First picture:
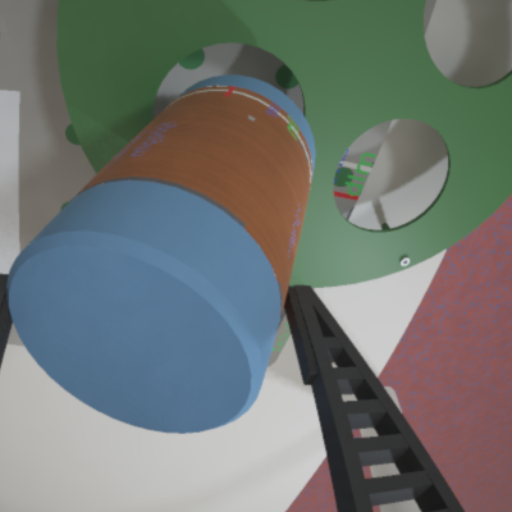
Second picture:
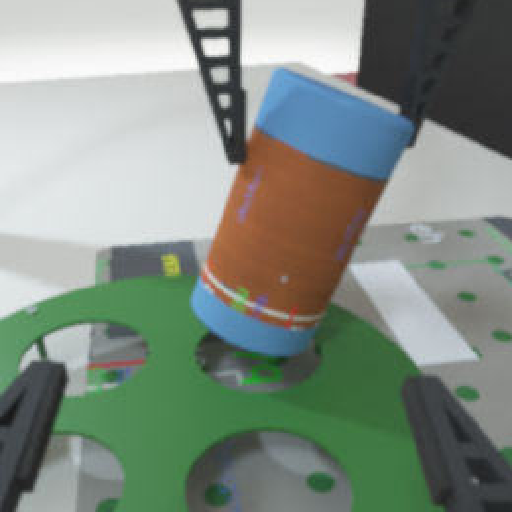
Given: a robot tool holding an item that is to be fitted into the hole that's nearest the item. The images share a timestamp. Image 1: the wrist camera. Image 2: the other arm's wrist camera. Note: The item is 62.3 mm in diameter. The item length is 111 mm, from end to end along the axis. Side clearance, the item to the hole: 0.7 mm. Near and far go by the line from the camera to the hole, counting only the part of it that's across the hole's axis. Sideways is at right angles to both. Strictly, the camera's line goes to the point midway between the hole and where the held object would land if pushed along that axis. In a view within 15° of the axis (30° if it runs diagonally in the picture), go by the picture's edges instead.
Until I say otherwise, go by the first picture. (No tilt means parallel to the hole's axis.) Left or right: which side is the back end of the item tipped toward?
Left
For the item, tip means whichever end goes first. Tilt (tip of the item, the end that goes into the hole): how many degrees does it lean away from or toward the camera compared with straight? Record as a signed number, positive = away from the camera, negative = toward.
9.4°
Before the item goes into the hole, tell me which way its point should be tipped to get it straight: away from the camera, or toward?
Toward
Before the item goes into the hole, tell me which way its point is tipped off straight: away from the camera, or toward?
Away
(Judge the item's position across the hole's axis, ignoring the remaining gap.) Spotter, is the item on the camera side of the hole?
No
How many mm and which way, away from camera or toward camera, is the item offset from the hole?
8.5 mm away from the camera.
